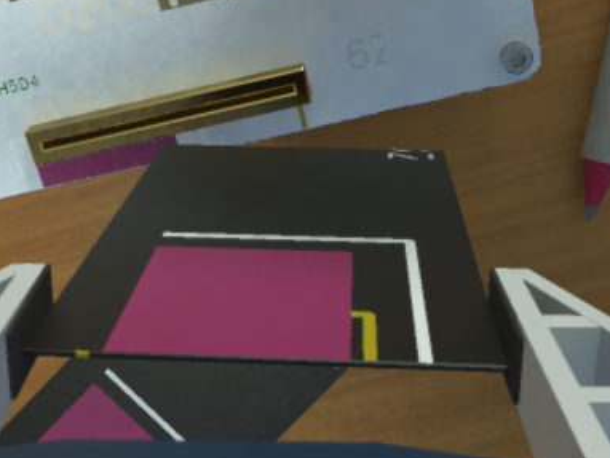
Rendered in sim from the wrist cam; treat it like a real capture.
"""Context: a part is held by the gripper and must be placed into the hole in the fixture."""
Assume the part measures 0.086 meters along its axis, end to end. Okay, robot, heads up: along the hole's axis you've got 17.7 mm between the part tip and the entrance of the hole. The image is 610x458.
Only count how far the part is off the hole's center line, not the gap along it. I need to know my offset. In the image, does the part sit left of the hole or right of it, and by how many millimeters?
Right of it, 28 mm
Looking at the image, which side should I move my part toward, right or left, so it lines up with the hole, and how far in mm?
Left, 28 mm
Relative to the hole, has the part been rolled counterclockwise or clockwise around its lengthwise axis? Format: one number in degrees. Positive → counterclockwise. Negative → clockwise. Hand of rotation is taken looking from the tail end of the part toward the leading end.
-14
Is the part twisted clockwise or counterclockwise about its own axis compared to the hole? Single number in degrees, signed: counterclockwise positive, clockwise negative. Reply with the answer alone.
-14
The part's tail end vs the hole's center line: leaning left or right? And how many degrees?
left, 3°
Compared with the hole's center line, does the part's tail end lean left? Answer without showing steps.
yes
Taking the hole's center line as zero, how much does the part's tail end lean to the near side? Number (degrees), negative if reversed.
1
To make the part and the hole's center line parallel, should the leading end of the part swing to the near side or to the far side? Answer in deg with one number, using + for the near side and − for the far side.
1
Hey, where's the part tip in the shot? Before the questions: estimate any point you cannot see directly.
[302, 149]
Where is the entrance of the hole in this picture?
[166, 118]
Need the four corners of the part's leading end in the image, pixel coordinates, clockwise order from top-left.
[171, 143], [436, 150], [435, 154], [171, 148]
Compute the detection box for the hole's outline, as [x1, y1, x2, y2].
[44, 86, 291, 149]
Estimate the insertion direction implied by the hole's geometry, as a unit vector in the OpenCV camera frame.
[0.00, -0.29, 0.96]
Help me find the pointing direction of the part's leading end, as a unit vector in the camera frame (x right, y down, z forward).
[0.05, -0.26, 0.97]
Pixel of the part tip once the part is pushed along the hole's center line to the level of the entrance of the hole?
[303, 123]
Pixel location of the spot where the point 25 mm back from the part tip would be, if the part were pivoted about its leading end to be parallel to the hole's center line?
[302, 194]
